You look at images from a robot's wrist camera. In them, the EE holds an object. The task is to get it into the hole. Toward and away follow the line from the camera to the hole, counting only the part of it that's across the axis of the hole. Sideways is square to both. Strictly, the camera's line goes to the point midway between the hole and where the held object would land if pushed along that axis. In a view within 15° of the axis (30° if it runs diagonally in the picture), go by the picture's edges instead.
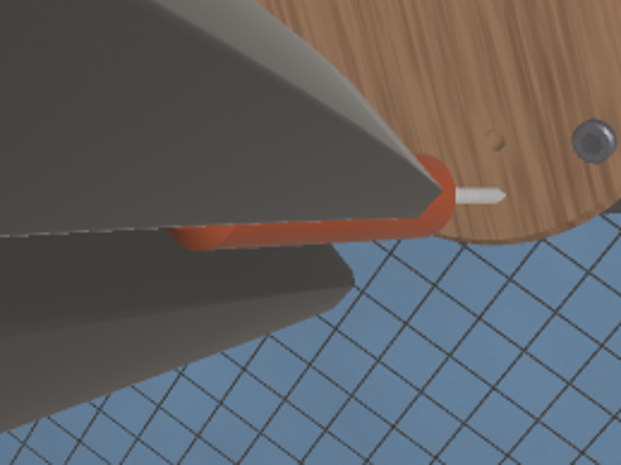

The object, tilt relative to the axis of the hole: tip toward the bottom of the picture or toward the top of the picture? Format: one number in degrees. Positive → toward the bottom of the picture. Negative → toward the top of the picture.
17

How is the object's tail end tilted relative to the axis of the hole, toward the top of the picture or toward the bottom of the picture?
Up

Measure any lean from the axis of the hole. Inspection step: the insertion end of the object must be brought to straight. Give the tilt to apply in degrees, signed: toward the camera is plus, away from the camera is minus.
12°
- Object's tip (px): (505, 195)
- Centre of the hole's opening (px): (494, 140)
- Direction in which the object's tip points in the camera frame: [0.54, 0.00, 0.84]
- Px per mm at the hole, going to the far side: 6.1
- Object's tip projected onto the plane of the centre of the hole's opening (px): (511, 189)
